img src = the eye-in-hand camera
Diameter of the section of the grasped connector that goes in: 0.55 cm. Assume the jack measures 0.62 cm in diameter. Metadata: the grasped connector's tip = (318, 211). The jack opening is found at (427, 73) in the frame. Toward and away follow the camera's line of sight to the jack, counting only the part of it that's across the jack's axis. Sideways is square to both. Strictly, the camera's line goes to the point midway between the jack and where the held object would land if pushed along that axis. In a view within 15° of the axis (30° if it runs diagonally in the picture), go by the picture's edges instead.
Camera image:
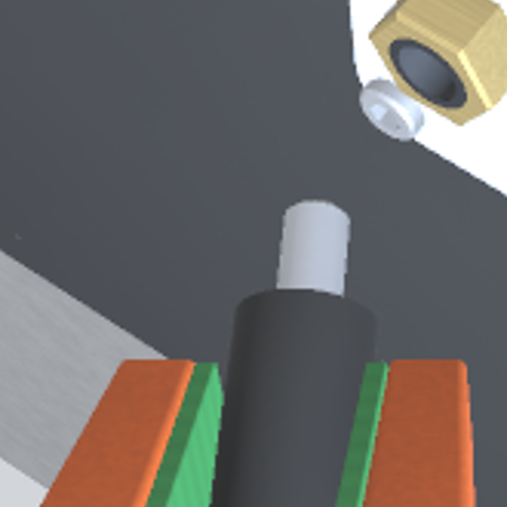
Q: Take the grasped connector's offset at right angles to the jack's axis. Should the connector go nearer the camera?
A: Yes
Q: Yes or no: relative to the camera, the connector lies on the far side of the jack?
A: Yes
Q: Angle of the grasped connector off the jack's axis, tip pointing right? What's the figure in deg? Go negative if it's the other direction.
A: -28
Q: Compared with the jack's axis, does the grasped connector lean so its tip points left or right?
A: left
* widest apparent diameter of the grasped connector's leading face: 45 px
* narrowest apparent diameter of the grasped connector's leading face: 23 px
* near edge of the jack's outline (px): (438, 61)
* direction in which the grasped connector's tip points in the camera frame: [0.00, -0.89, 0.45]
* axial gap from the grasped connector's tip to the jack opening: 14.1 mm
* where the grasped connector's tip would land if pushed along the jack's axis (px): (412, 99)
